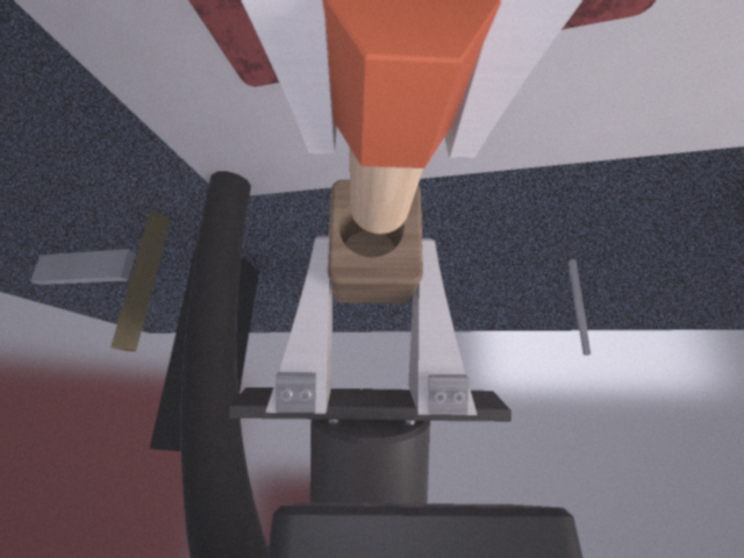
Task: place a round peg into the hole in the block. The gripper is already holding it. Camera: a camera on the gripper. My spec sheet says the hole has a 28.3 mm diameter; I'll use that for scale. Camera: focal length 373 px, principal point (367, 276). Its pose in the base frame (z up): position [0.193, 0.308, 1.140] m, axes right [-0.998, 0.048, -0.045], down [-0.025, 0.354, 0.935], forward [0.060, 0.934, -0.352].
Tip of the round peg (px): (379, 206)
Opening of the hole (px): (371, 226)
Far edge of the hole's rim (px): (374, 197)
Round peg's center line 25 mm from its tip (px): (384, 171)
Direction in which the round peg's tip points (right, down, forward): [-0.04, 0.26, 0.96]
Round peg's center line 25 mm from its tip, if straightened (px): (383, 168)
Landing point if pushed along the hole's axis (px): (377, 226)

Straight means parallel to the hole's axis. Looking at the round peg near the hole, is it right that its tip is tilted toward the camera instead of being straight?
No

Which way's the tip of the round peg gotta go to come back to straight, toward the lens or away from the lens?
Toward

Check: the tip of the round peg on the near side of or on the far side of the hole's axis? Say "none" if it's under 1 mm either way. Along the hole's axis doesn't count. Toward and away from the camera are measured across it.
none

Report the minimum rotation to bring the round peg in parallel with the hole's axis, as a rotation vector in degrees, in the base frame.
[2, 0, 1]

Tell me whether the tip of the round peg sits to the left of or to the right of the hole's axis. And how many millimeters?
2.4 mm right

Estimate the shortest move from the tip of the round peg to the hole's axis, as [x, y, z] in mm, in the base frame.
[2.4, -0.2, 0.1]

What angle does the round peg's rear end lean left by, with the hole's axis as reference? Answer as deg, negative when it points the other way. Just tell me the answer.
-1

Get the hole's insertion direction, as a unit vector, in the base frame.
[0.07, 1.00, -0.05]
